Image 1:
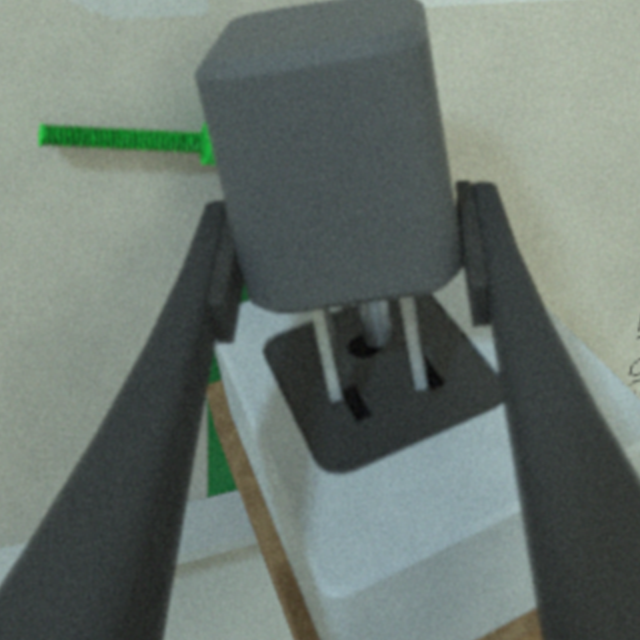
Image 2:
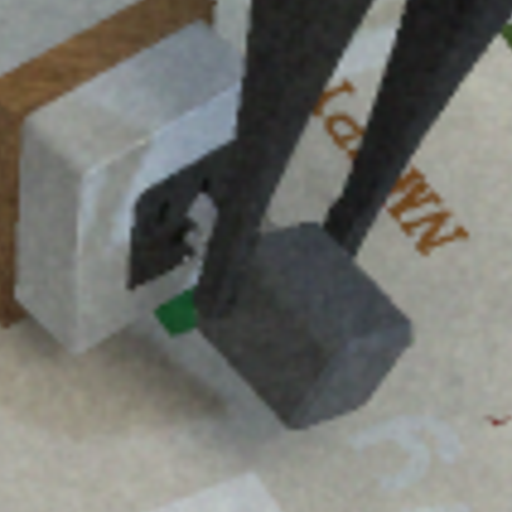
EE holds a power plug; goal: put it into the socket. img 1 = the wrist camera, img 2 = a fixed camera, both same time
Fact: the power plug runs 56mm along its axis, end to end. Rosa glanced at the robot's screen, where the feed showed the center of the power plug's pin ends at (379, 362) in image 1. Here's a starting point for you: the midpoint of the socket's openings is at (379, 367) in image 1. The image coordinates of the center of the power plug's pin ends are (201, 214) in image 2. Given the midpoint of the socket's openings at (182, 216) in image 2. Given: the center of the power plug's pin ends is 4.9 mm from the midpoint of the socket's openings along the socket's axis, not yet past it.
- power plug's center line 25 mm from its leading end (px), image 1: (352, 220)
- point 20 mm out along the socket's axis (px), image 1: (364, 267)
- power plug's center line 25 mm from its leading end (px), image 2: (269, 289)
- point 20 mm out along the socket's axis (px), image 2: (238, 268)
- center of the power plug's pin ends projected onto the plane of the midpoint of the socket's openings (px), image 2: (187, 202)
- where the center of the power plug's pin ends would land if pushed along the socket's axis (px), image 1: (383, 386)

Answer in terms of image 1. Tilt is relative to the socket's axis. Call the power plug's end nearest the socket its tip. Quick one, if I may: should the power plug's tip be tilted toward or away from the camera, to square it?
Away

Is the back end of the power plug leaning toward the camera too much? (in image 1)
No

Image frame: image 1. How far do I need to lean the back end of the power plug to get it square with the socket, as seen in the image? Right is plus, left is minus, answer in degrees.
2°

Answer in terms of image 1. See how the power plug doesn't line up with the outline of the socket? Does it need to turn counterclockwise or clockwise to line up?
counterclockwise

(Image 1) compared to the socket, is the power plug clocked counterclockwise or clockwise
clockwise

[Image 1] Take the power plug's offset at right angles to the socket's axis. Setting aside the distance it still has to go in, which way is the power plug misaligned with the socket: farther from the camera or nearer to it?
Nearer
